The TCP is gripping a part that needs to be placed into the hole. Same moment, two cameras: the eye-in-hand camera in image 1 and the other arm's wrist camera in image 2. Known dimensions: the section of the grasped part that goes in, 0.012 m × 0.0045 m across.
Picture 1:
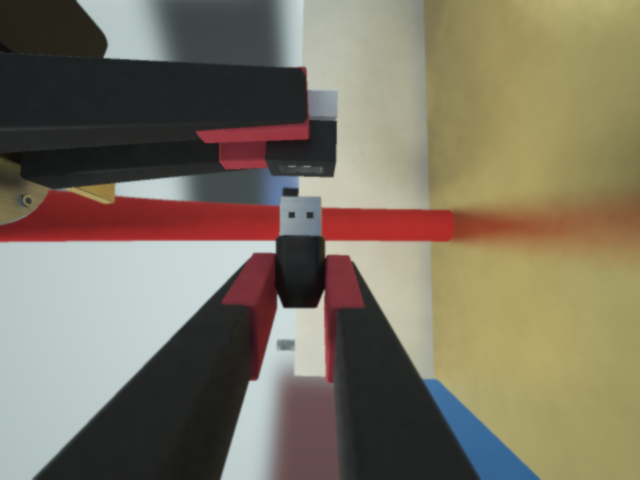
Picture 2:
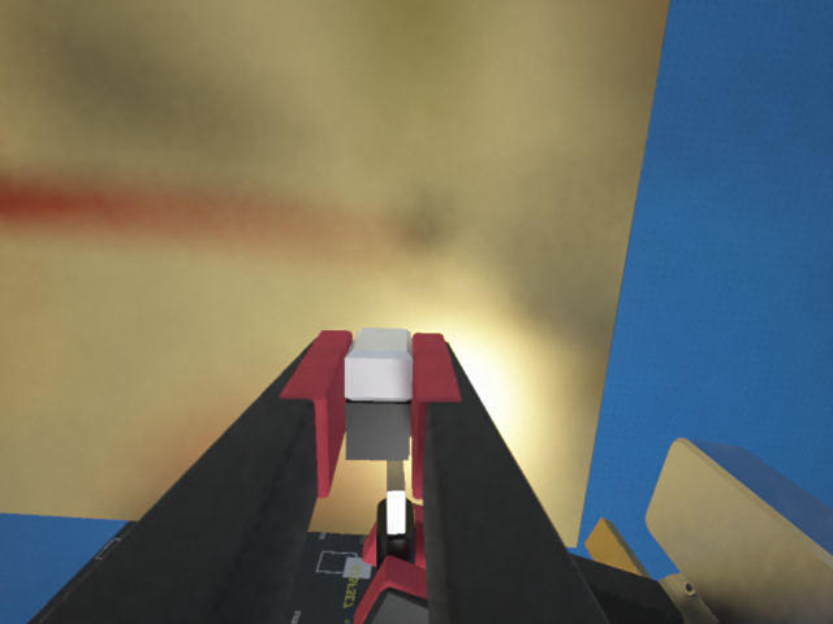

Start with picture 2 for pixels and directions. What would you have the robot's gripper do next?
Turn the part 3° anticlockwise, as seen from its rear end. Shift the part 3.8 mm to the left. Then push it straight in.
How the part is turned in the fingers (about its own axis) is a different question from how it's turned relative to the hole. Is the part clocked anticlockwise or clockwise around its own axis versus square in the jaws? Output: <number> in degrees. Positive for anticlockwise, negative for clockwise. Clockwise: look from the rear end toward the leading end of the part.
-3
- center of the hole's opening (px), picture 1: (301, 169)
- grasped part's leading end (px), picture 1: (300, 198)
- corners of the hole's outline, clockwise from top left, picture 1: (280, 165), (321, 166), (321, 172), (282, 171)
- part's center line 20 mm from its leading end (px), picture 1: (300, 265)
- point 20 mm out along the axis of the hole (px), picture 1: (299, 231)
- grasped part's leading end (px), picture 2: (395, 473)
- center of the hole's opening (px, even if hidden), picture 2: (380, 435)
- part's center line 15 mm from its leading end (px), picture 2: (395, 525)
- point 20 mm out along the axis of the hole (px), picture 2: (379, 508)
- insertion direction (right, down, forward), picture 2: [0.04, -0.98, -0.20]
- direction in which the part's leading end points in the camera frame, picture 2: [0.01, -0.97, -0.24]
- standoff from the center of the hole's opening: 10.5 mm
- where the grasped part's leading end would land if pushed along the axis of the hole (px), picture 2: (396, 434)
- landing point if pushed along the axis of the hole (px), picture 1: (302, 164)
